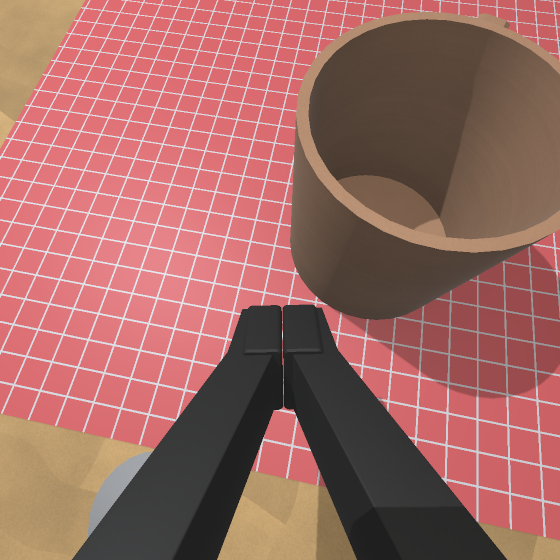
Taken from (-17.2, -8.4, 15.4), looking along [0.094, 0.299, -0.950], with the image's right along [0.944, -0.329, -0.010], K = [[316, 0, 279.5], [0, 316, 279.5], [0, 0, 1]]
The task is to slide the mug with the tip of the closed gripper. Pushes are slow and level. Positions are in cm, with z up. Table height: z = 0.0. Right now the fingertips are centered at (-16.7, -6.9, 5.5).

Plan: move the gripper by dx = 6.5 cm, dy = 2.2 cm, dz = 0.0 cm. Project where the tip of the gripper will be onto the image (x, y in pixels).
(436, 214)

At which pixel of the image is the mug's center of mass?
(395, 196)

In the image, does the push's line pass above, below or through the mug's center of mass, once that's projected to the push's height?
Below it

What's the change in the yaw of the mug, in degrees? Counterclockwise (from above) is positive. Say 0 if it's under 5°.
28

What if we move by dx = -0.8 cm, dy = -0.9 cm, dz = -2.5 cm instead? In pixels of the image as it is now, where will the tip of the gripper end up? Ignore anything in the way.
(270, 375)

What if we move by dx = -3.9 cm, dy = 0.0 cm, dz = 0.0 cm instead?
(161, 377)

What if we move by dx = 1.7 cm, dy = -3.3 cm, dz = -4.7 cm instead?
(346, 410)

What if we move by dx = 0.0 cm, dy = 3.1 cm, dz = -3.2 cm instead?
(258, 277)

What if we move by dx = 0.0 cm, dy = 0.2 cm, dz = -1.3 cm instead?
(280, 334)

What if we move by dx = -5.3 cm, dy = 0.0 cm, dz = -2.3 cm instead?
(146, 391)

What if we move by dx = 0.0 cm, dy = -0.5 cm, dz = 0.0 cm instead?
(288, 350)
